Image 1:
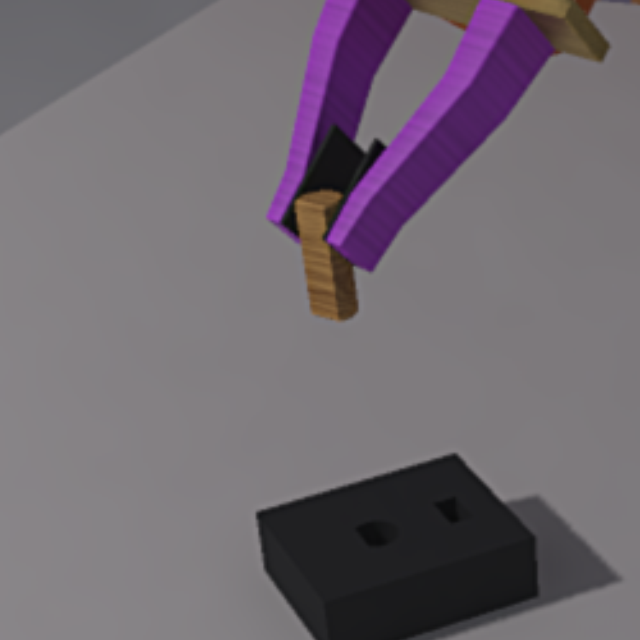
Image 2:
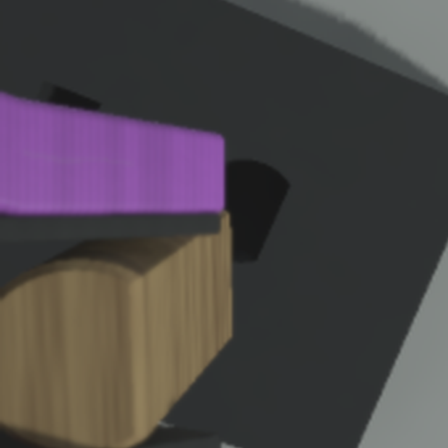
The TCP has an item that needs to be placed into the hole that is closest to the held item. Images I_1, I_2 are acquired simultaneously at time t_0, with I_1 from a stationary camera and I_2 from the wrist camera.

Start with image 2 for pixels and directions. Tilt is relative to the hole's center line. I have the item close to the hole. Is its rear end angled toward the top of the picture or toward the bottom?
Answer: Bottom
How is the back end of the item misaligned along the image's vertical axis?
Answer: Tilted down
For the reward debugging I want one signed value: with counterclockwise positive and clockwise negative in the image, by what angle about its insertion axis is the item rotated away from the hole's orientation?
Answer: 23°
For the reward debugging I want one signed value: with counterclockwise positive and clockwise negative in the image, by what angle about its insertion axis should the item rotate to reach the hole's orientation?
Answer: -23°
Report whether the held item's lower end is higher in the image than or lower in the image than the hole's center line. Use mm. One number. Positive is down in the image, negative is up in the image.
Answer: +1.9
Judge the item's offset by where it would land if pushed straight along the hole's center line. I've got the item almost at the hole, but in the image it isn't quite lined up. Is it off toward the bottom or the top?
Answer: bottom
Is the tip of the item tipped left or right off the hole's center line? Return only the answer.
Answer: right
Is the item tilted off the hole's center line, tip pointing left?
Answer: no
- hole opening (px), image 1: (375, 533)
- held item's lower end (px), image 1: (335, 314)
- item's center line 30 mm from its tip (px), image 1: (321, 215)
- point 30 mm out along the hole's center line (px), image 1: (366, 452)
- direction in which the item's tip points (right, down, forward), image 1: [0.11, 0.83, 0.55]
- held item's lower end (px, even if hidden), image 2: (185, 274)
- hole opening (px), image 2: (242, 211)
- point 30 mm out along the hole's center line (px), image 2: (211, 223)
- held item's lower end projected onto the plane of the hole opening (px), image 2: (277, 223)
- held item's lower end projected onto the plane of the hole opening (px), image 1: (360, 538)
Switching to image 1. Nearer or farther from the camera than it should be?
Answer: nearer
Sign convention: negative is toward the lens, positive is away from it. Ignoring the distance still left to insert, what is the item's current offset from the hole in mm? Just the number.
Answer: -1.8
